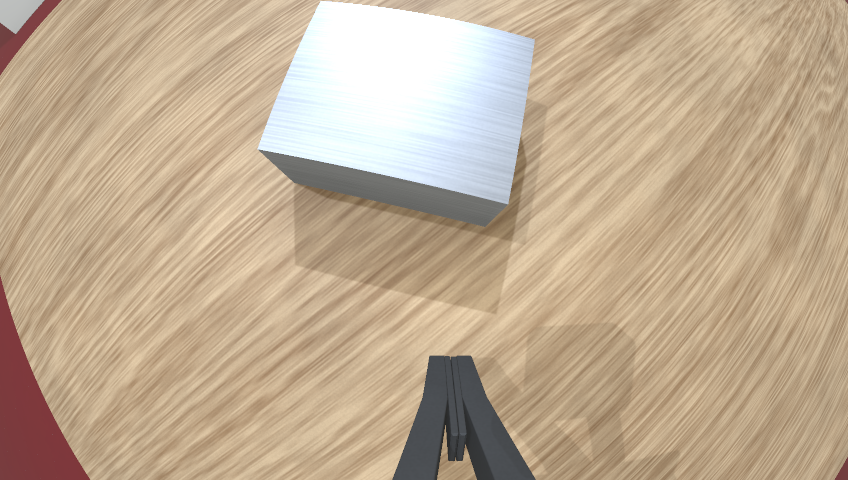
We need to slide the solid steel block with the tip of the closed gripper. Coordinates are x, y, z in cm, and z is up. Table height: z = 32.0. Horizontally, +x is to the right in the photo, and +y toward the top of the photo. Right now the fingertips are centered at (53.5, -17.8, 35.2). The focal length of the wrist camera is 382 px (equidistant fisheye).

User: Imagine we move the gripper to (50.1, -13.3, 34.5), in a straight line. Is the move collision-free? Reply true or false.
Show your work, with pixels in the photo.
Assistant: Path of the gripper's tip: (449, 369) to (341, 224)
Height above the table: 3.2 cm to 2.5 cm
Nothing is in the way.
Answer: true

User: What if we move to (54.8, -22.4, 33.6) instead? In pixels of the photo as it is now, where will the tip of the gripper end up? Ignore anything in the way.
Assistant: (480, 476)
